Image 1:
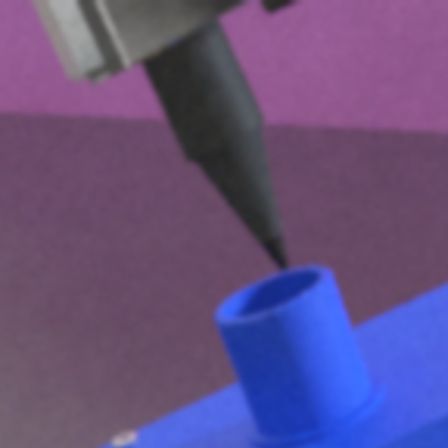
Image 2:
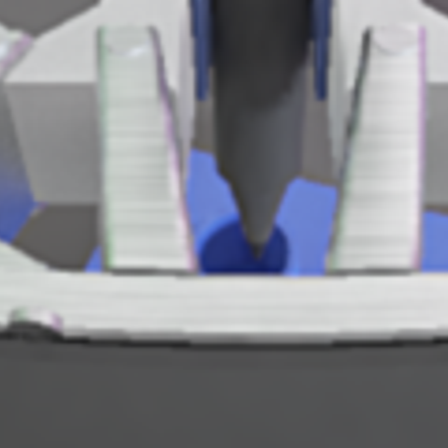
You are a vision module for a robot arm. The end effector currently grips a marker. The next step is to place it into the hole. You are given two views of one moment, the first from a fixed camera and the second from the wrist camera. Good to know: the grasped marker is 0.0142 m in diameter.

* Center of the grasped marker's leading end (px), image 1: (285, 270)
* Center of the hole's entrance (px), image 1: (271, 293)
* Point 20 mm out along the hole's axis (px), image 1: (230, 183)
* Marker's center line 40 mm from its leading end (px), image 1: (182, 46)
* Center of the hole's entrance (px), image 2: (243, 251)
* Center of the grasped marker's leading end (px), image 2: (256, 256)
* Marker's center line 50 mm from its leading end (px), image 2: (260, 22)
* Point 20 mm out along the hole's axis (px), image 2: (240, 190)
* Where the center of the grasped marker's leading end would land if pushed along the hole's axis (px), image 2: (257, 264)
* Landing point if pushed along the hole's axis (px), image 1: (292, 287)
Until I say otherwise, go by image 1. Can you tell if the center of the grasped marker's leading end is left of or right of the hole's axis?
Right
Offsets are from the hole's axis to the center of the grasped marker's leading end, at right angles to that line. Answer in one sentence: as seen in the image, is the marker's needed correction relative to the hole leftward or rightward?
Its needed correction is leftward.
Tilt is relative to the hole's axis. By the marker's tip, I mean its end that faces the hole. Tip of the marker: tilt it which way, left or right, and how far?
5° to the left
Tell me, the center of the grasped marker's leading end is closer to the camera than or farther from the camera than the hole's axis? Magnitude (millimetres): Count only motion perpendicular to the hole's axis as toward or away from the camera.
Closer, 1.1 mm
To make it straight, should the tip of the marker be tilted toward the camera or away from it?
The tip should be tilted 10° away from the camera.
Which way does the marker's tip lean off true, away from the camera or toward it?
Toward
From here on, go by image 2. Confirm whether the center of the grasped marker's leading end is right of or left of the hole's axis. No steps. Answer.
Right
